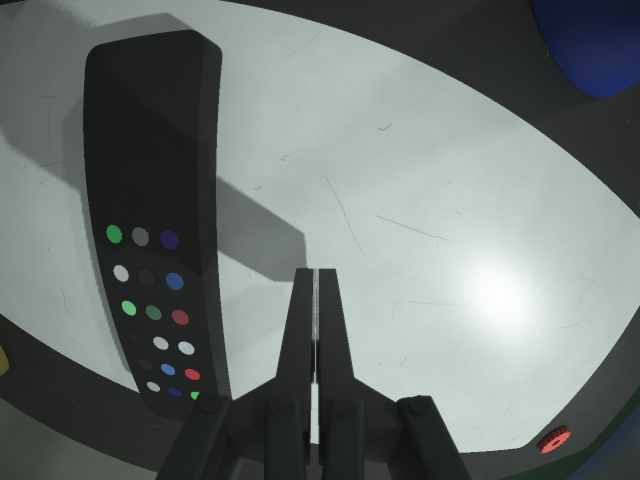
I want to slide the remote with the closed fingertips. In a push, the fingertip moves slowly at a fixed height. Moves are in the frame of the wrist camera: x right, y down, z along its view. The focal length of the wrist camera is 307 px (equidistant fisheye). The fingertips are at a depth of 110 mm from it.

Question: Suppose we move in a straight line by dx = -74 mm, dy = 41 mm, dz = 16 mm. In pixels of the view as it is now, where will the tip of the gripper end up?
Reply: [163, 364]

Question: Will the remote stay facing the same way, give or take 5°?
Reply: No
